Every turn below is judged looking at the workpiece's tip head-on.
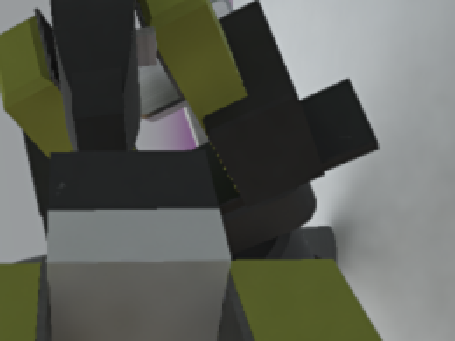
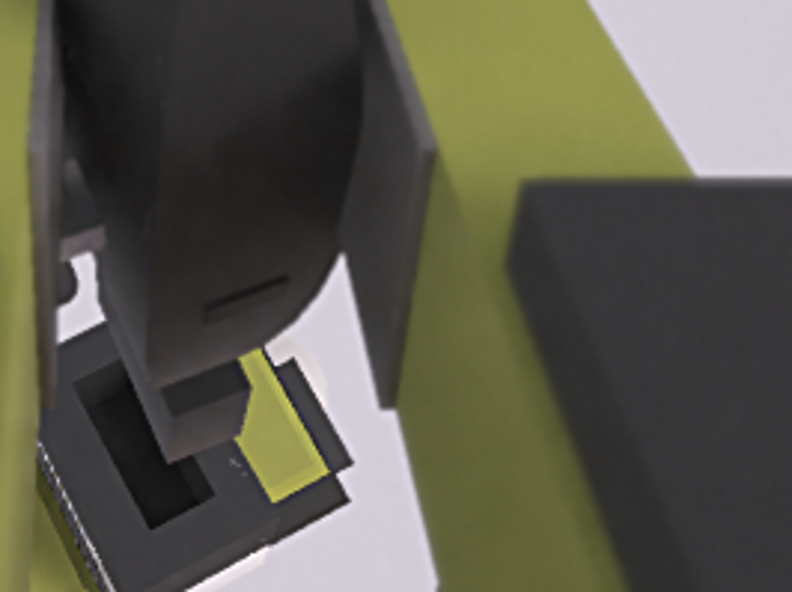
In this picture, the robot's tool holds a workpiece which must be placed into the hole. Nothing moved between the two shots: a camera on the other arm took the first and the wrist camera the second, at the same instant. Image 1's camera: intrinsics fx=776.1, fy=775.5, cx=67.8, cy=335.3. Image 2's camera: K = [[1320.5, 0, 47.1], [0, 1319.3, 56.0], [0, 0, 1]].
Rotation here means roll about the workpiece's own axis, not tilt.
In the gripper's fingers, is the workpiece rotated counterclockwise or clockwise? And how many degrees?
Clockwise, 22°
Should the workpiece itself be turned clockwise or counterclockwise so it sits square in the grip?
Counterclockwise
